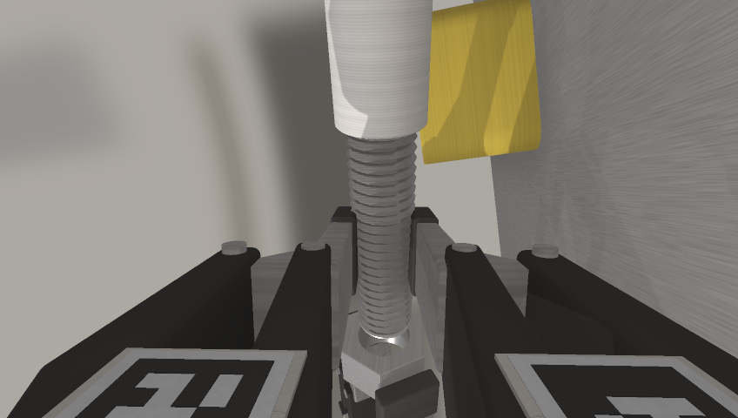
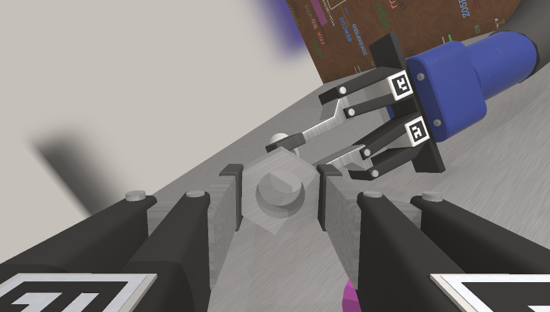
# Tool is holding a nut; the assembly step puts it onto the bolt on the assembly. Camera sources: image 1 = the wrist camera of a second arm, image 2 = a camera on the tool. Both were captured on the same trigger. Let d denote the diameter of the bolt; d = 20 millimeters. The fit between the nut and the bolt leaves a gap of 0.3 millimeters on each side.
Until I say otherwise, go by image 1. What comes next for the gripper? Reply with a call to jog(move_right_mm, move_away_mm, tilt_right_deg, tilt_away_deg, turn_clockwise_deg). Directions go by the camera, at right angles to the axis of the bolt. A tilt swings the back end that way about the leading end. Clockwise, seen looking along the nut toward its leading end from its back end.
jog(0.6, -4.4, 0, 0, 0)
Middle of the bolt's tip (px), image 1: (385,318)
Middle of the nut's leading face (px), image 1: (383,334)
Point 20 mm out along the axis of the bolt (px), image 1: (385,354)
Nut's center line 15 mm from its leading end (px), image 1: (384,358)
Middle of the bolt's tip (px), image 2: (287,176)
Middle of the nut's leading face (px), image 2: (279,184)
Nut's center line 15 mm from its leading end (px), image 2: (280,193)
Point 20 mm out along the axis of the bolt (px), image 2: (289,185)
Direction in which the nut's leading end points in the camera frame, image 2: [0.00, -0.14, 0.99]
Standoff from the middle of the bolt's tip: 13 mm
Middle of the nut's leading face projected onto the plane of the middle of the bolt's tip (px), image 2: (279,178)
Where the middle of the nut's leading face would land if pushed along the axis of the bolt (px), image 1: (383,310)
